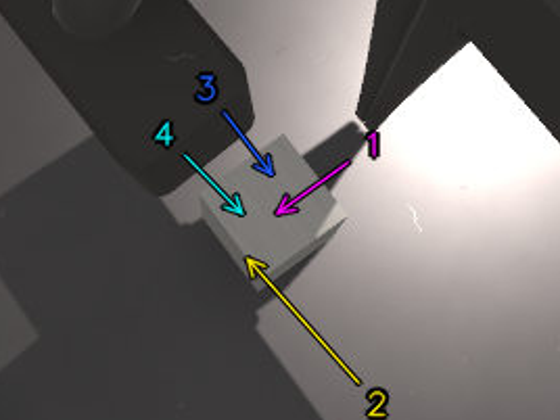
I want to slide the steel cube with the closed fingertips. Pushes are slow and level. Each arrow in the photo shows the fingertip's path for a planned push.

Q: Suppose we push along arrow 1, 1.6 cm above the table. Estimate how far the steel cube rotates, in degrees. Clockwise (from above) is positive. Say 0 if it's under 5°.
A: 0

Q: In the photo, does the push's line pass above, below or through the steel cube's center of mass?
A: Through it

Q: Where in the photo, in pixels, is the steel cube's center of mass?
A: (270, 216)

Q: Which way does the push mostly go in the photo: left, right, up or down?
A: left

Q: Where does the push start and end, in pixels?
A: From (348, 162) to (277, 212)
